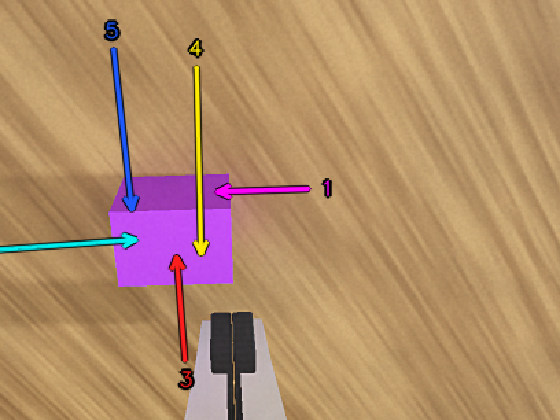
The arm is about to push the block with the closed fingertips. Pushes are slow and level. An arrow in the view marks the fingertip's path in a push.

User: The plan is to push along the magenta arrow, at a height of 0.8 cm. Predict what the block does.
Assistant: It slides, and turns counterclockwise by about 10° (seen from above).

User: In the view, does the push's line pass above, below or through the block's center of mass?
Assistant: Above it

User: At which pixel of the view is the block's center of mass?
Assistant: [176, 228]

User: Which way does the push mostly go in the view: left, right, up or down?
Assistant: left

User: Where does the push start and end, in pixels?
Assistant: From [308, 188] to [218, 191]
